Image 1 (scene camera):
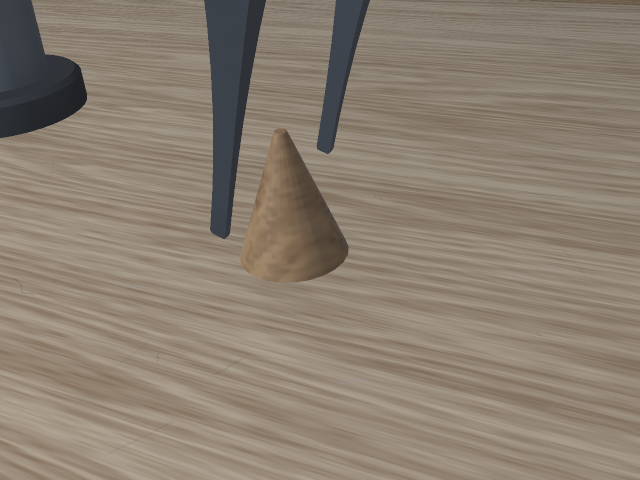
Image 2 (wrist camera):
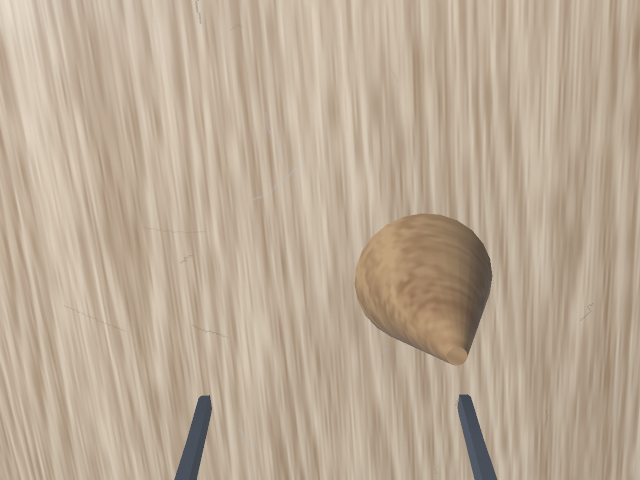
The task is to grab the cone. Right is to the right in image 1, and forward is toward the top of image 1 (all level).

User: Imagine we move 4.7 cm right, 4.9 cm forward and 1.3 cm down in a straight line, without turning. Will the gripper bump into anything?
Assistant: No
